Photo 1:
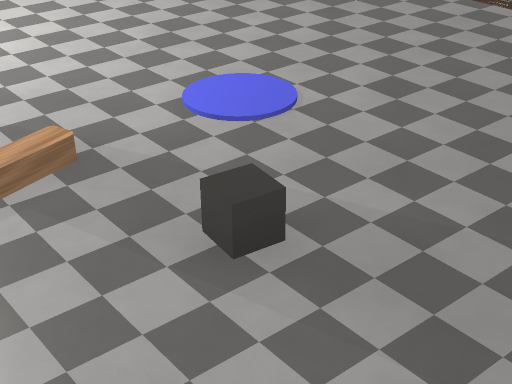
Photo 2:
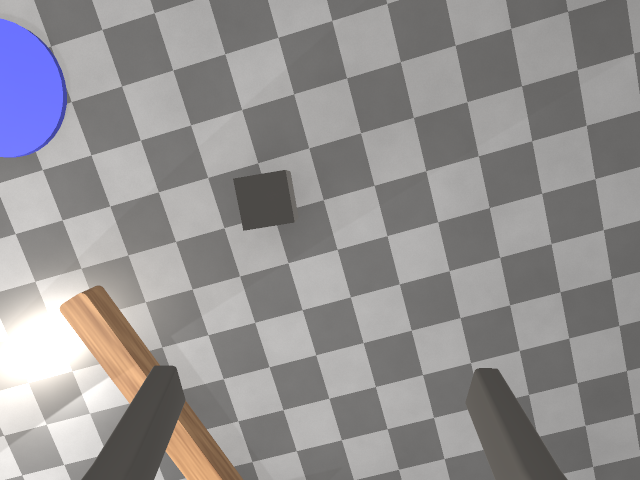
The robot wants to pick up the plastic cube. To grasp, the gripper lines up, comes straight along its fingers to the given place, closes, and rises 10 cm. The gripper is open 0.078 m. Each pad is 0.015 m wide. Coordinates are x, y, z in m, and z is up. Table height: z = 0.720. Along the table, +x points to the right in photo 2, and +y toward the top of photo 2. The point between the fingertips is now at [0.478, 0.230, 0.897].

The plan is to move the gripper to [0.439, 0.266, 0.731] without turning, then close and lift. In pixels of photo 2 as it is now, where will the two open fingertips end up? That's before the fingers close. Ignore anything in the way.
[216, 209] and [325, 209]

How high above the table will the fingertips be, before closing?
0.011 m

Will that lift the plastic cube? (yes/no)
yes
